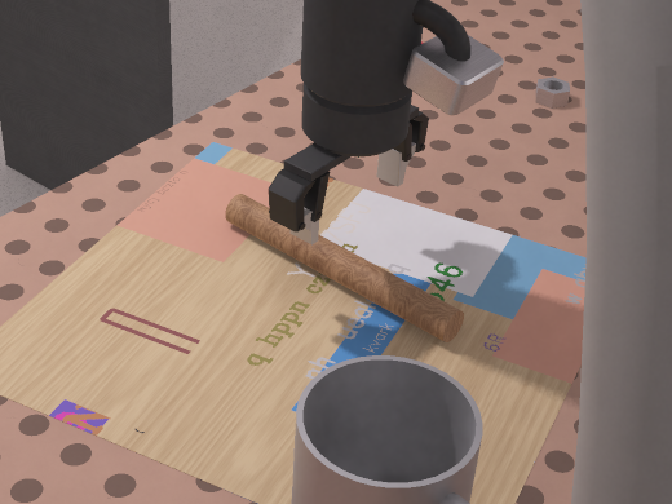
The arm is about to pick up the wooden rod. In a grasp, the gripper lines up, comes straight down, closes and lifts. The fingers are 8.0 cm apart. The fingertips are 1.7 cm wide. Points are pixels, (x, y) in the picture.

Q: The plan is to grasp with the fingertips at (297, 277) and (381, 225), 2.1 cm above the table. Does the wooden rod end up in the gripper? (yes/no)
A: no
